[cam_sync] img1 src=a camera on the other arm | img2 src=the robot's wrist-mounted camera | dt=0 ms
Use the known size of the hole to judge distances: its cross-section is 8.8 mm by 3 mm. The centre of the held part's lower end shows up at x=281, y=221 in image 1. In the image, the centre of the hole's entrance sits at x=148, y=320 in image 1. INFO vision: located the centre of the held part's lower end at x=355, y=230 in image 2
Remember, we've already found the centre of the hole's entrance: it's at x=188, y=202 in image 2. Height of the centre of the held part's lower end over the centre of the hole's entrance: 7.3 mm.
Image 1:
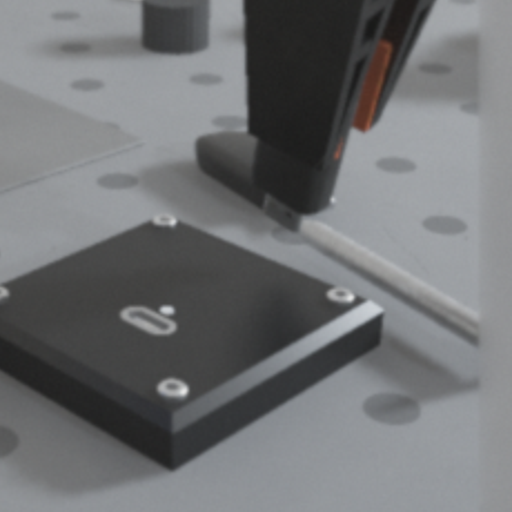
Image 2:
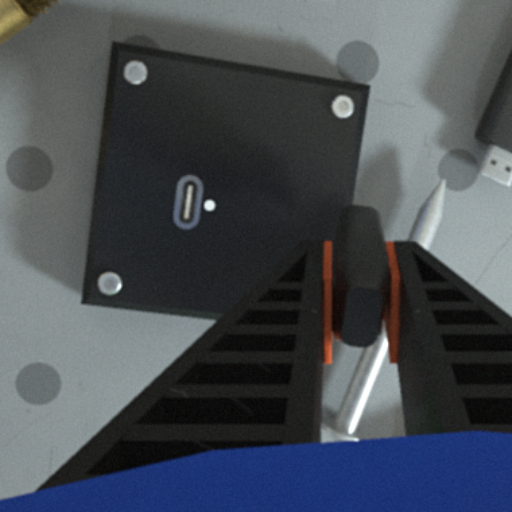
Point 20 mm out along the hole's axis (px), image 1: x=148, y=211
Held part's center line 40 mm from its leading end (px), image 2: x=361, y=315
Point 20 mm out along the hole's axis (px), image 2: x=182, y=208
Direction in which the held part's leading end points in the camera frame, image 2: [0.00, -0.36, 0.93]
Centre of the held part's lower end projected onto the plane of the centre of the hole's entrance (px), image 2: x=350, y=227
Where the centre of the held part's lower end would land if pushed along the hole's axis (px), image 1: x=279, y=257

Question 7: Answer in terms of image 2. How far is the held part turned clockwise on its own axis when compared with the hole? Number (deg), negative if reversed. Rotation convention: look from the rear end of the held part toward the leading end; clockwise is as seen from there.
-2

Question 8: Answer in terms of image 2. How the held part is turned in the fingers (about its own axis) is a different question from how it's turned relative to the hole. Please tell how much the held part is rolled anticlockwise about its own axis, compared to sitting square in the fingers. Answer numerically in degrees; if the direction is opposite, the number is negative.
-7

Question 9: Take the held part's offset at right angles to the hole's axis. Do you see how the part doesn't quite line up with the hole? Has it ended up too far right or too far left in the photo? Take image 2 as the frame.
It's ended up too far right.

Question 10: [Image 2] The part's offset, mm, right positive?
33.2 mm

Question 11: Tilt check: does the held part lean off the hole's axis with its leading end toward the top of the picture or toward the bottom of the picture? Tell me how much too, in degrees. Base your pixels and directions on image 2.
Up, 14°

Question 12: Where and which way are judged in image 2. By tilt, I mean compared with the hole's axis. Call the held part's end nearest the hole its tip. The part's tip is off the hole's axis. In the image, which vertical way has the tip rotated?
Up

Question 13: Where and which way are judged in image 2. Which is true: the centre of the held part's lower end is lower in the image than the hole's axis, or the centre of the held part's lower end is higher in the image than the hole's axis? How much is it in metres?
Lower, 0.0055 m

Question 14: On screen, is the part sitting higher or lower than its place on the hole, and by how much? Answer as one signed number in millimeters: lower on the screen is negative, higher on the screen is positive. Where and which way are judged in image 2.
-5.5 mm

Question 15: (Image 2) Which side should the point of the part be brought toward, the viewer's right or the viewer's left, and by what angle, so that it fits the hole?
The viewer's left, 8°

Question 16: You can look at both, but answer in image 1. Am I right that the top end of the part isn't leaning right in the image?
No

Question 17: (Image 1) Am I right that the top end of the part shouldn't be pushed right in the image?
Yes
